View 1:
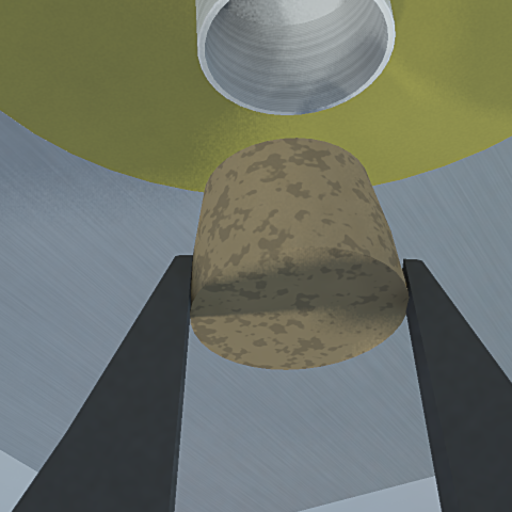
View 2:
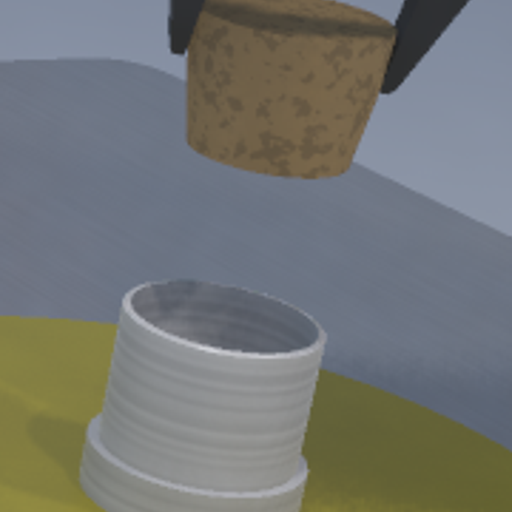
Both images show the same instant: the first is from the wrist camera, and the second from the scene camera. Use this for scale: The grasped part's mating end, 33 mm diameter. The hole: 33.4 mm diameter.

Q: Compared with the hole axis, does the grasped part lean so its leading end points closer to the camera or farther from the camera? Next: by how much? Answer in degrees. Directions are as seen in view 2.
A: 0 degrees
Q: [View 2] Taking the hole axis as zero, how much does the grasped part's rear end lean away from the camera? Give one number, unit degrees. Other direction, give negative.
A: 0
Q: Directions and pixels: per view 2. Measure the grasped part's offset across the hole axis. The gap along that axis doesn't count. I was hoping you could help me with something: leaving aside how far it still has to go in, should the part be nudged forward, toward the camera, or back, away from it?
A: forward
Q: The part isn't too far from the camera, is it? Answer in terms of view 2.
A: Yes, it is.
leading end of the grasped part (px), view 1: [286, 194]
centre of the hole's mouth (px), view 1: [296, 47]
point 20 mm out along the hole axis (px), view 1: [305, 128]
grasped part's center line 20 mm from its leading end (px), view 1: [296, 289]
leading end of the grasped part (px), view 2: [267, 151]
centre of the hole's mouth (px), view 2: [224, 316]
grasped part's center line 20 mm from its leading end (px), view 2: [289, 40]
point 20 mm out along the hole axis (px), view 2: [246, 209]
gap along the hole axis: 28.5 mm
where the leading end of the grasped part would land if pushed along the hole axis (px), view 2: [236, 303]
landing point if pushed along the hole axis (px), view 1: [275, 78]
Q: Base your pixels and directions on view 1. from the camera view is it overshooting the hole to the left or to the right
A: to the left
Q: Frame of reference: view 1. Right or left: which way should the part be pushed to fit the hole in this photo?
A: It should be pushed to the right.
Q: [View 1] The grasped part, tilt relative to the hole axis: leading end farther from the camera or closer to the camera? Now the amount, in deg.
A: 0 degrees
